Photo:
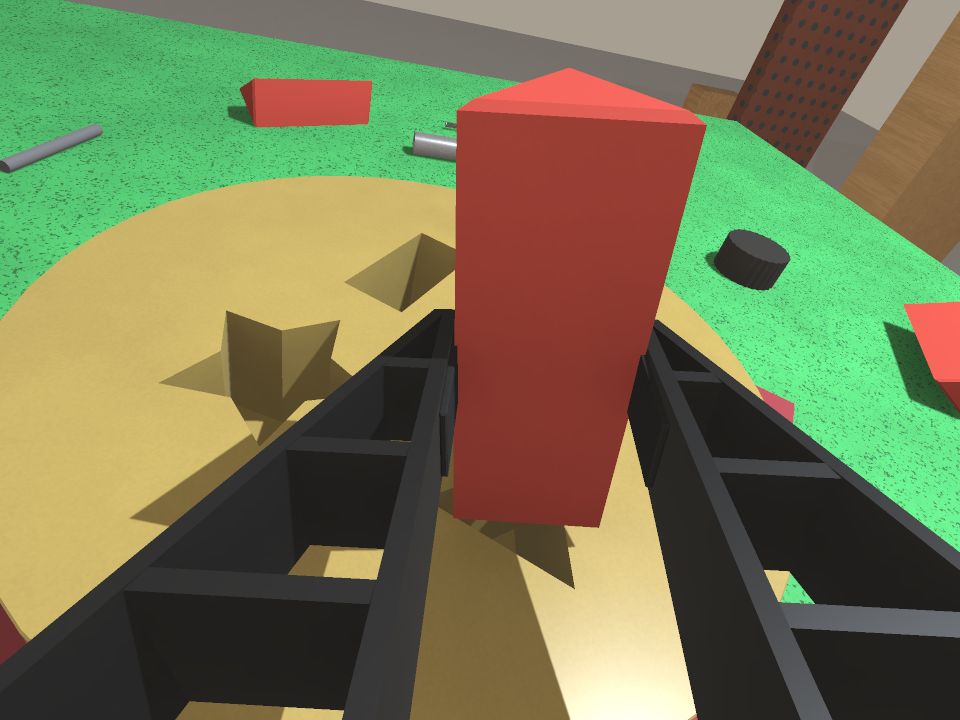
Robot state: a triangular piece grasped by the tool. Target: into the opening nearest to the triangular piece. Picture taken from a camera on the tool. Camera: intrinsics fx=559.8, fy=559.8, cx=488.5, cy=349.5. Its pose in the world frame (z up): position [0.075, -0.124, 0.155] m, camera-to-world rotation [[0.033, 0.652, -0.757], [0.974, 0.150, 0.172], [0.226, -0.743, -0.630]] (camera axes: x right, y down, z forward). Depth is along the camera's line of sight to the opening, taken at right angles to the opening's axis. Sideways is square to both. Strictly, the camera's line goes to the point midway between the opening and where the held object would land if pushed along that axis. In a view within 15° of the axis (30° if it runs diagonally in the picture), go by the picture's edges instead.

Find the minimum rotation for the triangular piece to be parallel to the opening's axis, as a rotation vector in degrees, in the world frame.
[-10, 4, 0]

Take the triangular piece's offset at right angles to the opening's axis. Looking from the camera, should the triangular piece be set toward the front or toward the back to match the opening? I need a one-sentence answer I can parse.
It should be set toward the front.

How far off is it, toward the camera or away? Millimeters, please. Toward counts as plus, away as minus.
-2.8 mm

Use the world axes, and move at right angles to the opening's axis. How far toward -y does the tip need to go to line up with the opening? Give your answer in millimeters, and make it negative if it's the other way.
1.3

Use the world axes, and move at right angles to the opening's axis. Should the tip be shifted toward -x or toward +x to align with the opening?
+x

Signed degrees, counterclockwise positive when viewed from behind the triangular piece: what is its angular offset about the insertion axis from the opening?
+24.1

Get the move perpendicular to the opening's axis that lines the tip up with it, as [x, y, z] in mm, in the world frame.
[2.5, -1.3, 0.0]

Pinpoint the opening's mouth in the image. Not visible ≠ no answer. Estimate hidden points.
[517, 507]

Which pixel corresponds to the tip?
[525, 492]

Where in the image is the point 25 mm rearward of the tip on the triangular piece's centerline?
[535, 409]

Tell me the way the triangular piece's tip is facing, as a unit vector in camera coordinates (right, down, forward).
[-0.04, 0.80, 0.60]

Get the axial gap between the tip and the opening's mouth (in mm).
2.2

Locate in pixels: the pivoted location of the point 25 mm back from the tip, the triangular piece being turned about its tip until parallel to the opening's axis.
[559, 417]

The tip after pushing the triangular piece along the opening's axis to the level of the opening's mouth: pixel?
[522, 498]
